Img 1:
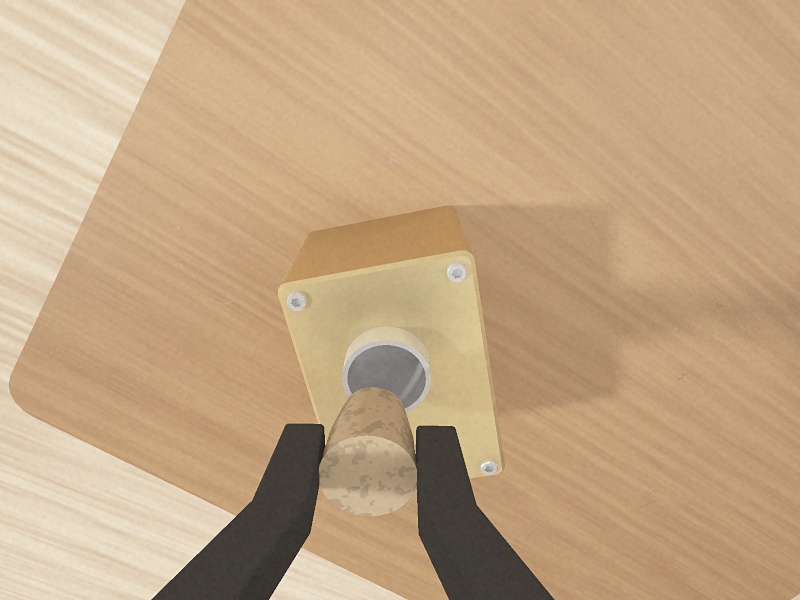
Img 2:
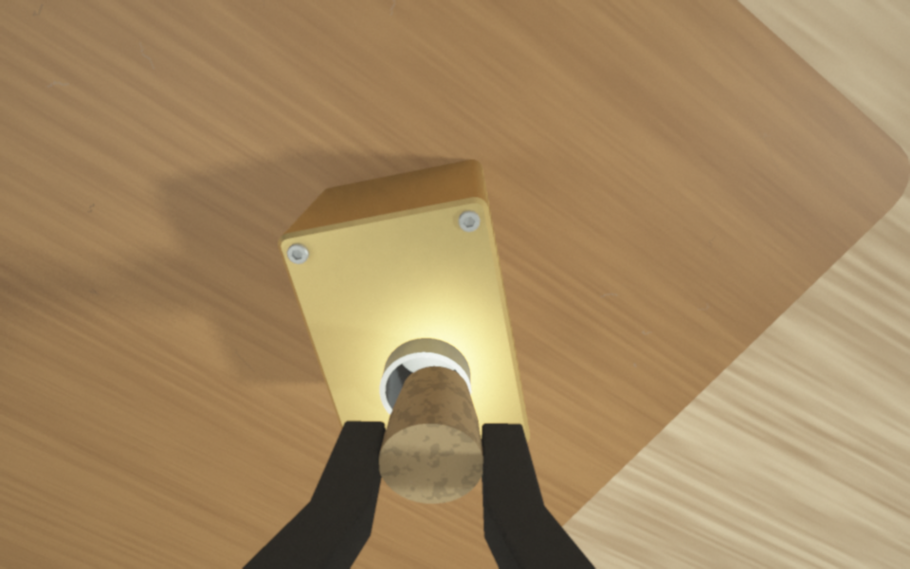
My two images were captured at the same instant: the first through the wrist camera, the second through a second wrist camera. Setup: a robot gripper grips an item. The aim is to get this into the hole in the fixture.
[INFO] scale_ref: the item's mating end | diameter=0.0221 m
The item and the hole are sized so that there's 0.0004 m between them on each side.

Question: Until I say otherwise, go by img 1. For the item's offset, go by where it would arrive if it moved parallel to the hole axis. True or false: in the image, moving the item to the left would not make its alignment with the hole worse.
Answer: False
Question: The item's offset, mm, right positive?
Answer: -3.1 mm
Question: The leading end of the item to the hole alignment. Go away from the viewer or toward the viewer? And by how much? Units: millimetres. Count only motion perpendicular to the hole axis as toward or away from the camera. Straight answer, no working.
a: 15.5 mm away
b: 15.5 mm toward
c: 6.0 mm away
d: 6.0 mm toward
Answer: d
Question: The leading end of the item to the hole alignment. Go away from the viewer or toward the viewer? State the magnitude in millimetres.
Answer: toward, 6.0 mm
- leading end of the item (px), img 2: [435, 394]
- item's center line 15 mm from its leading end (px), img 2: [433, 432]
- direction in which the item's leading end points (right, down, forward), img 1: [0.02, -0.37, 0.93]
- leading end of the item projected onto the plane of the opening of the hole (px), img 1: [375, 396]
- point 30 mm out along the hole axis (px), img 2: [417, 465]
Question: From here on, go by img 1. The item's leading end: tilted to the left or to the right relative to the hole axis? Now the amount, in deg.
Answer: right, 1 degree
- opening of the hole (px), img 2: [425, 392]
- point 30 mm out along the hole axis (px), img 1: [383, 446]
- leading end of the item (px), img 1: [373, 414]
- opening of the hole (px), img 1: [386, 379]
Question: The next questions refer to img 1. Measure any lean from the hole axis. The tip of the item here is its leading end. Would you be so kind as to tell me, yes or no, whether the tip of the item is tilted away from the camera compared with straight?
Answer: Yes
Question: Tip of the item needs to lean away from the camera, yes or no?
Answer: No
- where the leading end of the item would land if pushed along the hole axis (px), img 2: [437, 375]
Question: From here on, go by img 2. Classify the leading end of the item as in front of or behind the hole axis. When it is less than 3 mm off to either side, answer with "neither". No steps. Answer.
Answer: in front
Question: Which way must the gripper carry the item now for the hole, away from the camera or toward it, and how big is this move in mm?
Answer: Away from the camera, 6.1 mm.
